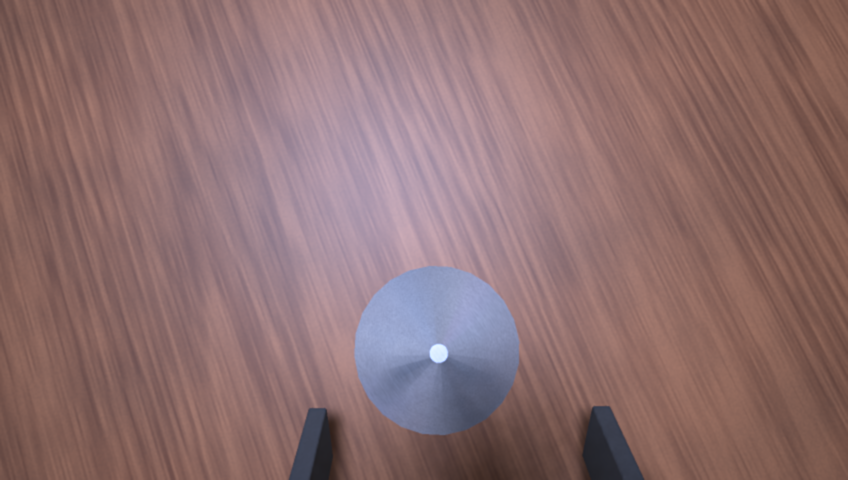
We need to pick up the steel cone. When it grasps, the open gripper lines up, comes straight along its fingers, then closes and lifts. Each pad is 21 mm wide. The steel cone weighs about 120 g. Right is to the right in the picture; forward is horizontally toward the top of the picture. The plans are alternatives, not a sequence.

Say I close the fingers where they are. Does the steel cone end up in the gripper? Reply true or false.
false

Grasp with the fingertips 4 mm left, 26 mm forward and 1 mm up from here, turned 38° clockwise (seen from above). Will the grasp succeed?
No
